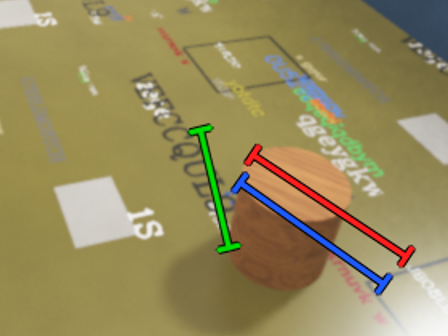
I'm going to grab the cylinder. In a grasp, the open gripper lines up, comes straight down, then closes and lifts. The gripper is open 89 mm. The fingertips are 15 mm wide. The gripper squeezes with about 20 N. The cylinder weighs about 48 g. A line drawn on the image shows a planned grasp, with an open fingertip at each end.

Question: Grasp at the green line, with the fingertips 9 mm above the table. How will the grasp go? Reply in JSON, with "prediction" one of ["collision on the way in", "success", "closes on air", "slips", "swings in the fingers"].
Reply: {"prediction": "collision on the way in"}
